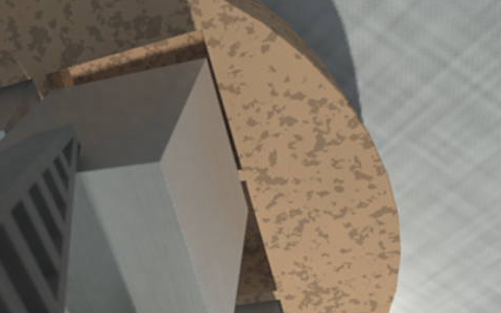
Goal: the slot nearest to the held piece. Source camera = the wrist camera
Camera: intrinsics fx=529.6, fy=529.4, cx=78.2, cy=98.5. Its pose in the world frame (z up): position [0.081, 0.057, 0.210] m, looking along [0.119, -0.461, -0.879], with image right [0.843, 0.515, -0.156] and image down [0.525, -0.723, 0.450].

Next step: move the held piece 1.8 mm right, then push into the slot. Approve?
Not yet. That move goes the wrong way. Swing the held piece's back end 12° right, pivoting on its leading end. Shift the held piece 1.8 mm left. Then guide it straight in.
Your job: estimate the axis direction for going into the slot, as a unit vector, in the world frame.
[0.00, 0.00, -1.00]
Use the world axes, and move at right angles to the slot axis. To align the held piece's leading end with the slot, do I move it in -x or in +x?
-x
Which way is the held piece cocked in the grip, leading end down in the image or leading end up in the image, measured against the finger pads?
down
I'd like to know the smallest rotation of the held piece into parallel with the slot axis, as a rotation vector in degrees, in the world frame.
[-4, 11, 0]
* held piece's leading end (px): (147, 148)
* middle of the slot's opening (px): (144, 122)
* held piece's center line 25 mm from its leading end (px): (128, 186)
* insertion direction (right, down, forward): [0.16, -0.45, 0.88]
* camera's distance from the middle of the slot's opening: 20.2 cm
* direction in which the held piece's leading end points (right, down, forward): [0.35, -0.40, 0.85]
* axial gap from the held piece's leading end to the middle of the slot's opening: 16.6 mm
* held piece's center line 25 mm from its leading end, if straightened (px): (144, 191)
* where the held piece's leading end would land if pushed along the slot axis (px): (149, 125)
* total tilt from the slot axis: 12°
